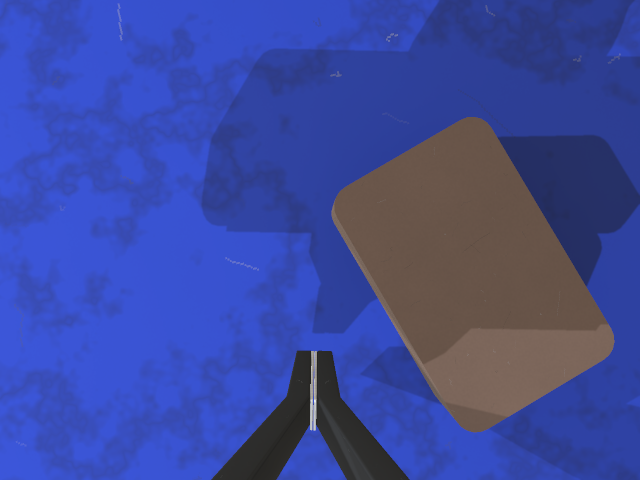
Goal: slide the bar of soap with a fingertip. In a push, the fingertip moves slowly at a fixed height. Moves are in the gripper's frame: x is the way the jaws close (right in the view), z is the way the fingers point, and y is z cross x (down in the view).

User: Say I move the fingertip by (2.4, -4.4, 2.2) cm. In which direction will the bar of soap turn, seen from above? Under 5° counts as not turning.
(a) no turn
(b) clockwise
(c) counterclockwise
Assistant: b

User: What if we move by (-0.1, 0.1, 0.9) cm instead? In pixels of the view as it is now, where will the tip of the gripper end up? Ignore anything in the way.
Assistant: (310, 349)
